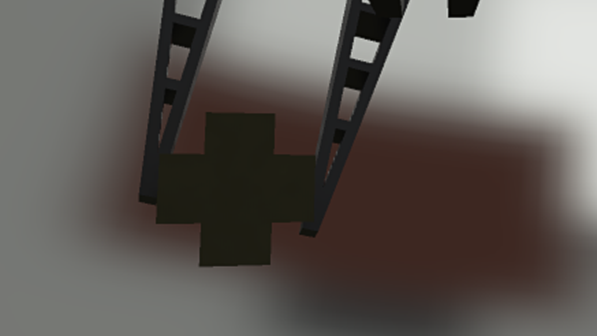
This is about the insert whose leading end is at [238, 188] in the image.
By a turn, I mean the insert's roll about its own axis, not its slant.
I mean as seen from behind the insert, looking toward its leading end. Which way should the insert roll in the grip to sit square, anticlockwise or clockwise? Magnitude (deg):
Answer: Anticlockwise, 12°
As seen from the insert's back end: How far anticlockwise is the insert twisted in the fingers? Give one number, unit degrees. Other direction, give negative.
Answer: -12
